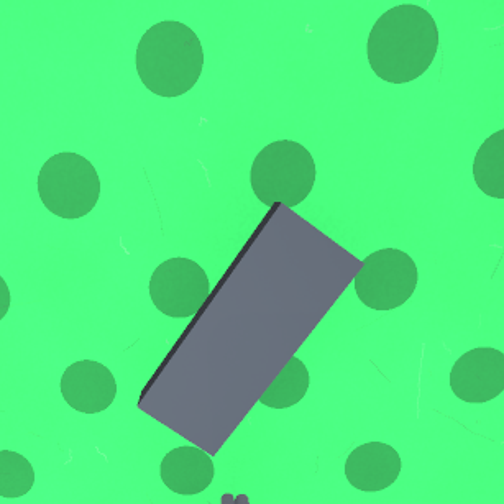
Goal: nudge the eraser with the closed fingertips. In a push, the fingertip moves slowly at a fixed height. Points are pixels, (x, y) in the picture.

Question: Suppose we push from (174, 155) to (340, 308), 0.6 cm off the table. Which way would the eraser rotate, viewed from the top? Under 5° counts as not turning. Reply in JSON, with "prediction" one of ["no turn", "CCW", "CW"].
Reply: {"prediction": "CW"}
